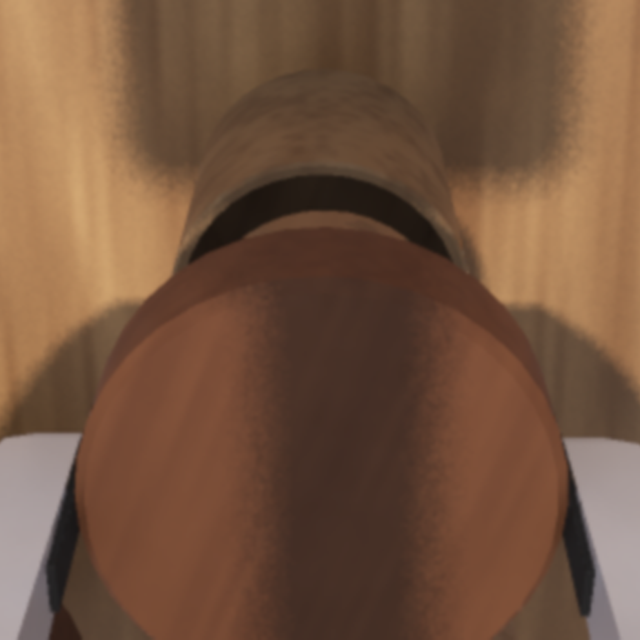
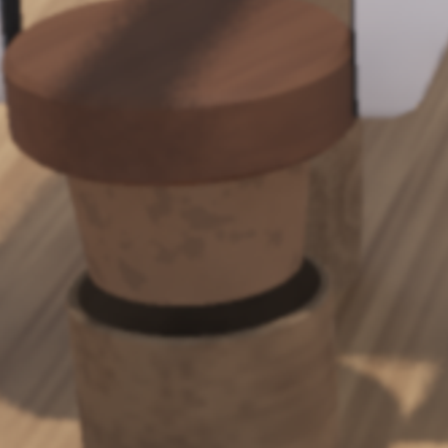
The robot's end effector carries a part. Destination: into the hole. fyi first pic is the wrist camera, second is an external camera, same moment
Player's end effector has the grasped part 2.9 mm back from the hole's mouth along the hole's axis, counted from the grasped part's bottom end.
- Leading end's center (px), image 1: [324, 323]
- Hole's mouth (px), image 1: [320, 301]
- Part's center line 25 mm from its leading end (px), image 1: [321, 481]
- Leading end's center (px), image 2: [195, 261]
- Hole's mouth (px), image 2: [199, 285]
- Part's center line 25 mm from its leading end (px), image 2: [180, 65]
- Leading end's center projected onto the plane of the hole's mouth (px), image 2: [197, 282]
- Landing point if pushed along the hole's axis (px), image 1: [324, 309]

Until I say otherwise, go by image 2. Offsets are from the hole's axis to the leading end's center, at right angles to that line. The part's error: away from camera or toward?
Away from the camera.

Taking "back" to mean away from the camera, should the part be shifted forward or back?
forward
